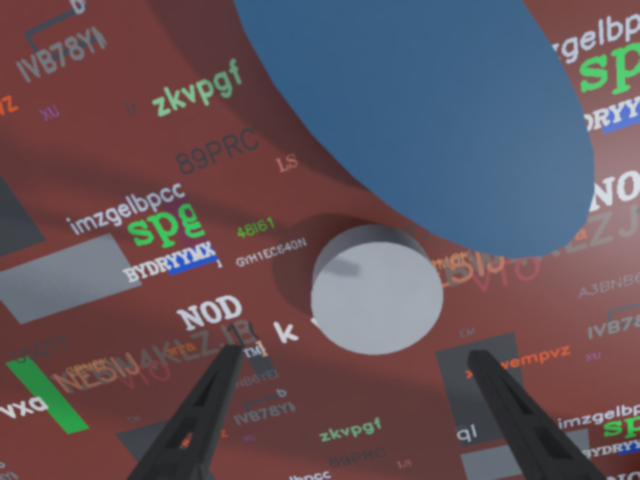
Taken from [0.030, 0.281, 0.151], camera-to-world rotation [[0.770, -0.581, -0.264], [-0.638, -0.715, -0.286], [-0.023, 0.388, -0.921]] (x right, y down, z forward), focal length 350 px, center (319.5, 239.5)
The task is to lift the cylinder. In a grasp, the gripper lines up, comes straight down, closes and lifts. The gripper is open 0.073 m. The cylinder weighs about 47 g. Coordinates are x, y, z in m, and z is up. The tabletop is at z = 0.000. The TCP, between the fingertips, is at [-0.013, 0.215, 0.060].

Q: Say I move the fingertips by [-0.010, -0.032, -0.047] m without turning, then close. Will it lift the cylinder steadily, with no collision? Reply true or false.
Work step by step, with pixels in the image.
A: Open fingertips: [297, 336] and [448, 339]
Their height above the table: 0.013 m
Way in: clear.
The fingers overlap it by 0.008 m from their tips.
They only catch its edge, so the first finger pushes it aside.
Answer: false
